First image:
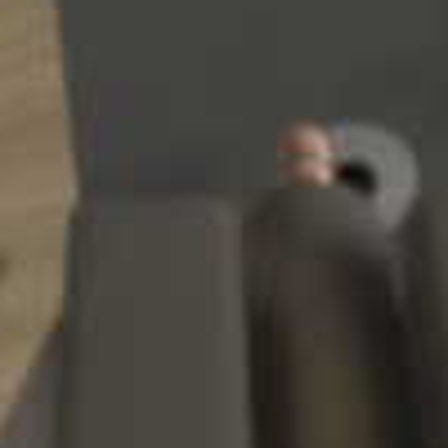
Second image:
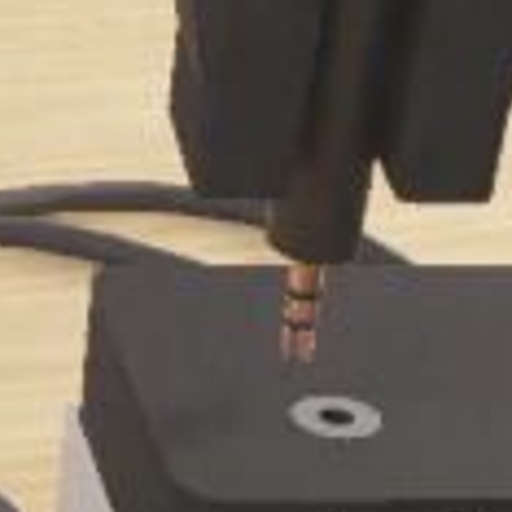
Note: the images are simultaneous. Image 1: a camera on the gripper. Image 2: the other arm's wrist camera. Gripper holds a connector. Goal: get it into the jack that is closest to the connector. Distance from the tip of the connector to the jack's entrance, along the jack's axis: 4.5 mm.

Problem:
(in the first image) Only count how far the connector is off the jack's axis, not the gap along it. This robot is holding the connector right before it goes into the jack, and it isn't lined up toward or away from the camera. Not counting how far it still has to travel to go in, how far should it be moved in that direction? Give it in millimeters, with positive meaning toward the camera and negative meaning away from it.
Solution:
-6.0 mm
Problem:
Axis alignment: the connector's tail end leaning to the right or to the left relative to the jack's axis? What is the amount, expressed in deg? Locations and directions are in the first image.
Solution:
Left, 1.1°
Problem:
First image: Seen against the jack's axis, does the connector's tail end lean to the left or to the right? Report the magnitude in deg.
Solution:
Left, 1.1°
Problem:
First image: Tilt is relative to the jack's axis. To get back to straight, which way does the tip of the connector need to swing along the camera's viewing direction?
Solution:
Away from the camera
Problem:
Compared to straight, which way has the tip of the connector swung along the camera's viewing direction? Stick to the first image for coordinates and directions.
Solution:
Toward the camera
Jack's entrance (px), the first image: (352, 183)
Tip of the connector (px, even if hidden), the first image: (300, 142)
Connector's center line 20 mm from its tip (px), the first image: (316, 295)
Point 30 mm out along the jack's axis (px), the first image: (388, 381)
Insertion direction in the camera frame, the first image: [0.01, -0.47, 0.88]
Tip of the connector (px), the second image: (294, 356)
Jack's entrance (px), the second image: (336, 417)
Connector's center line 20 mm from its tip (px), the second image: (320, 190)
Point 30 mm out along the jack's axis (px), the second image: (375, 152)
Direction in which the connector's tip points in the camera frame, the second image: [-0.09, 0.81, 0.58]
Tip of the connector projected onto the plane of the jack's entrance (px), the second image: (289, 393)
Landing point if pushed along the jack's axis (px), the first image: (296, 118)
